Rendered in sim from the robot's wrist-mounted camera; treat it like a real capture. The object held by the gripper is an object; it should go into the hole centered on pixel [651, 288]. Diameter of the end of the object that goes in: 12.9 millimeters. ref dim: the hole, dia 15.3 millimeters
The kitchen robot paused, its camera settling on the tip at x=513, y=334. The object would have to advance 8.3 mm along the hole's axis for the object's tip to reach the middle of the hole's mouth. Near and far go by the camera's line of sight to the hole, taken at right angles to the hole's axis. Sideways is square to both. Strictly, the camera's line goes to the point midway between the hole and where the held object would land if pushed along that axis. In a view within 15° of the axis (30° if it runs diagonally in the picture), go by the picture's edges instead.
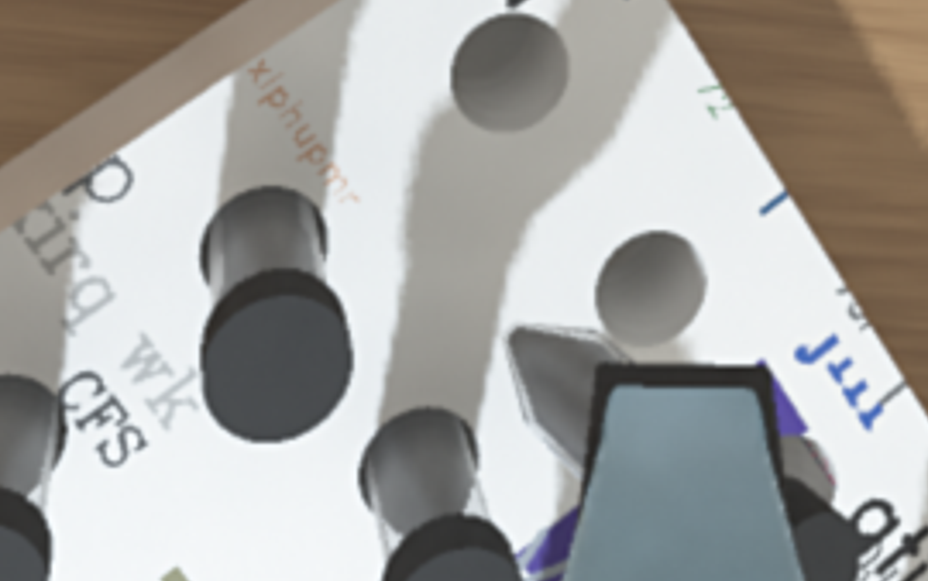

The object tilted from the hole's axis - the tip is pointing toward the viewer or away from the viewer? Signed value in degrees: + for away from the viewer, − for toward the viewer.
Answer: -14

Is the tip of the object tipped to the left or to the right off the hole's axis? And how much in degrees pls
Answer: 17° left

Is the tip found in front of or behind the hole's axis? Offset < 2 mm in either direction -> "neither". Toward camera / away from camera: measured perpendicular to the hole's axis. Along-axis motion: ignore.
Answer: in front

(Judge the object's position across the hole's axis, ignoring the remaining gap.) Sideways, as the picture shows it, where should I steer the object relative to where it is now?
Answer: Further right

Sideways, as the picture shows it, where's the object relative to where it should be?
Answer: Too far left
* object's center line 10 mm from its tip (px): x=560, y=376
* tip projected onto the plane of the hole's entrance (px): x=500, y=302
